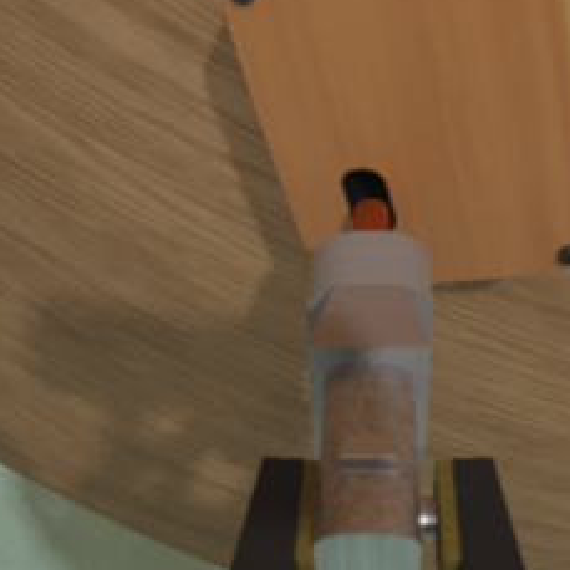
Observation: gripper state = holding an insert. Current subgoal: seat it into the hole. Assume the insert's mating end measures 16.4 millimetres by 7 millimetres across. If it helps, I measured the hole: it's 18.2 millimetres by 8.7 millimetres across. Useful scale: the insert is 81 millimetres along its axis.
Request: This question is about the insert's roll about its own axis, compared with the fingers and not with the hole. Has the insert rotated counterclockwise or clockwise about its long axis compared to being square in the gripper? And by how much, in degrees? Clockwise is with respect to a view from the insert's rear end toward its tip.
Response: 0°

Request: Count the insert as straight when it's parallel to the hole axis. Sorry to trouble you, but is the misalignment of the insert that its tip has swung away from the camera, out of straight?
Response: Yes

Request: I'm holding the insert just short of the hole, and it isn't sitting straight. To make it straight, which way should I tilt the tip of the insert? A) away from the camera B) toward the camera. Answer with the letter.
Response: B

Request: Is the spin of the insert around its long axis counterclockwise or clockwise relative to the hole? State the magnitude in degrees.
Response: clockwise, 12°

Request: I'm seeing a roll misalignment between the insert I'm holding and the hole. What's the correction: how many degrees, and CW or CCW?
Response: 12° CCW

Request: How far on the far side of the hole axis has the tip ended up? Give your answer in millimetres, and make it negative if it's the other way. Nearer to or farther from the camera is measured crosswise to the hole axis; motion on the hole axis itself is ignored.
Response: 3.7

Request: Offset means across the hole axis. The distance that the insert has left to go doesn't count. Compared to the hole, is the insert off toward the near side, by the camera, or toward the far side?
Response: Toward the far side, 3.7 mm.

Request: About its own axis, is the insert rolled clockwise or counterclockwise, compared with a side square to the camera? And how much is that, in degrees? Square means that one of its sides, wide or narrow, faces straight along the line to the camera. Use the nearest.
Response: counterclockwise, 1°

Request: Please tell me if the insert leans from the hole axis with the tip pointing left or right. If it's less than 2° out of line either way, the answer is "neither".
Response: left

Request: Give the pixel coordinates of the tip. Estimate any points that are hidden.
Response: [371, 226]

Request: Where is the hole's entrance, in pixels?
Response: [369, 202]

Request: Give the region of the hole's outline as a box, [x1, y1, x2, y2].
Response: [342, 169, 395, 232]

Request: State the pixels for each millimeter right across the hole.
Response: 4.9

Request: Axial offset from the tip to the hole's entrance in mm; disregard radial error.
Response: 3.5 mm

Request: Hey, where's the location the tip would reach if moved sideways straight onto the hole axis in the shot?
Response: [366, 213]

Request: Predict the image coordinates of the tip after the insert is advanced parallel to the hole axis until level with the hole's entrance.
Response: [373, 215]

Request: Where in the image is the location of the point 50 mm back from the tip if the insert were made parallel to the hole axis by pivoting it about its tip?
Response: [325, 419]

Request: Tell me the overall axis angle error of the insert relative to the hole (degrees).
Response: 8°
